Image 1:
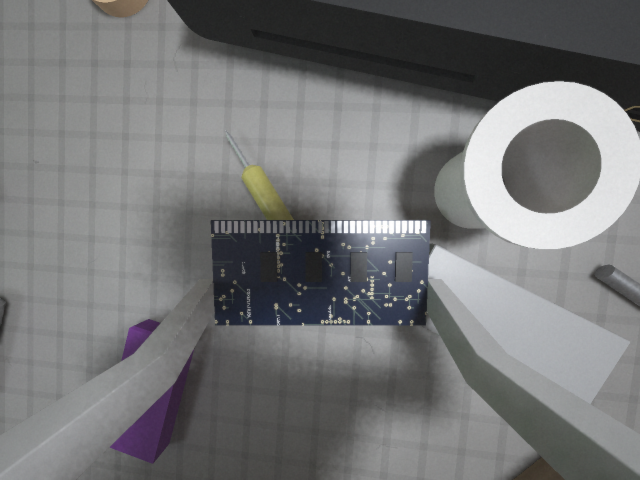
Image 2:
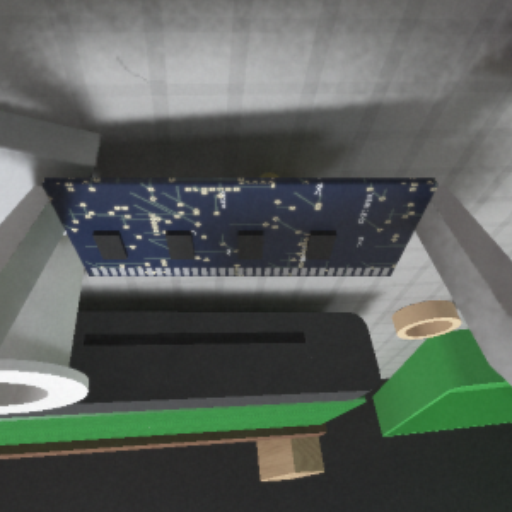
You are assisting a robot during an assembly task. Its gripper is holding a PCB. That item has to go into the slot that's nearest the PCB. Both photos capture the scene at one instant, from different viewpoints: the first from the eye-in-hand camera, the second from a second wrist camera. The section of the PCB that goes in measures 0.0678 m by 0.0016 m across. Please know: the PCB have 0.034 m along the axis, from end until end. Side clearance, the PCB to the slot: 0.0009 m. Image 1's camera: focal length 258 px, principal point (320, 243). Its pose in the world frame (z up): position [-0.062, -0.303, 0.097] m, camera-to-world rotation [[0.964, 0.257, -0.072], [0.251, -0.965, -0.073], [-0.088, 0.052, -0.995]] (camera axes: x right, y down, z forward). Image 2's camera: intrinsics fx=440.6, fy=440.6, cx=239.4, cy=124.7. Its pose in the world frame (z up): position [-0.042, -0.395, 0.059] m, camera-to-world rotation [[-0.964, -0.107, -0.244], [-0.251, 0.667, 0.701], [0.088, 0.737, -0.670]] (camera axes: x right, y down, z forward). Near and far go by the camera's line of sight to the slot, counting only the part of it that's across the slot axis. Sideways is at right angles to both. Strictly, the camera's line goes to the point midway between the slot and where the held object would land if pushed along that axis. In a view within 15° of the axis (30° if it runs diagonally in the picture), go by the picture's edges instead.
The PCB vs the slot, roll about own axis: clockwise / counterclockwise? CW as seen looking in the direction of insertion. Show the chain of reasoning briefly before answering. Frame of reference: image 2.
Across its leading end, its midline runs from (95, 273) to (383, 273)
Matched to the slot, that would run from (93, 286) to (380, 260)
So it's rolled about 5° clockwise
Final answer: clockwise
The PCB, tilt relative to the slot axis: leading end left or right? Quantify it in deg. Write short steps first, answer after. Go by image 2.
Leading end at (239, 273)
30 mm back along its center line: (239, 194)
If it were straight, that would be at (282, 200)
The difference has a component of 39.5 px left
At about 5.65 px/mm, that's 39.5 / 5.65 = 7.0 mm
Its back end leans asin(7.0 / 30) = 13° that way, so its leading end points right
Final answer: 13° right
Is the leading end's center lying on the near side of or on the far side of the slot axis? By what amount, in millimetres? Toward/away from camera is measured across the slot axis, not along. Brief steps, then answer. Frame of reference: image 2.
Image 2: leading end at (239, 273), slot at (201, 338)
Image 1: leading end at (320, 219), slot at (360, 55)
Let g be the gap along the axis, d the offset away from image 2's camera, and s the offset to the right in image 2
s ≈ 0.2 mm
In image 2 it looks 15.6 mm out along the axis: 0.34 g + 0.94 d = 15.6
In image 1 it looks 42.2 mm out along the axis: 0.84 g + 0.48 d - 0.25 s = 42.2
Solving: g = 51.4 mm, d = -2.0 mm
Final answer: 2.0 mm to the near side
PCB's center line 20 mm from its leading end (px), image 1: (320, 282)
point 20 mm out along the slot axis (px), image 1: (343, 121)
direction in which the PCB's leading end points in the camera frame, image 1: [0.00, -0.99, -0.10]
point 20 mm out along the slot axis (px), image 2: (214, 315)
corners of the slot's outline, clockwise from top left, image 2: (84, 333), (303, 331), (305, 342), (83, 345)
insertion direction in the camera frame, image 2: [-0.25, 0.67, 0.70]
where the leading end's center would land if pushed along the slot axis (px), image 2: (198, 345)
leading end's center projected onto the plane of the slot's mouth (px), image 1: (364, 51)
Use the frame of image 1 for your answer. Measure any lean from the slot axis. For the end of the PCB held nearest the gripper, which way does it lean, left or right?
right
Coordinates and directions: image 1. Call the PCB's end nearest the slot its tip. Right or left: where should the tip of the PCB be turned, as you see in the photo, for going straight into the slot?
right
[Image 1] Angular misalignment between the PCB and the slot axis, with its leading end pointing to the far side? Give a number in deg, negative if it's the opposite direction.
-1
